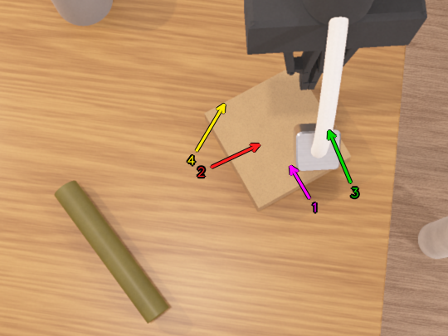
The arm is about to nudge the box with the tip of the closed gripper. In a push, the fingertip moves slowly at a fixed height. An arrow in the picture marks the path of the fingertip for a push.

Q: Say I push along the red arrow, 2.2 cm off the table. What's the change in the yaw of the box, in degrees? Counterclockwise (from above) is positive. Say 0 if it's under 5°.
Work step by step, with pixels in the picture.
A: The push goes from (211, 166) to (258, 145).
In the picture, it goes mostly right.
The center of mass is at (276, 138).
The push's line passes through the center of mass.
Pushing right, through the center of mass, slides it with almost no turn.
Answer: 0
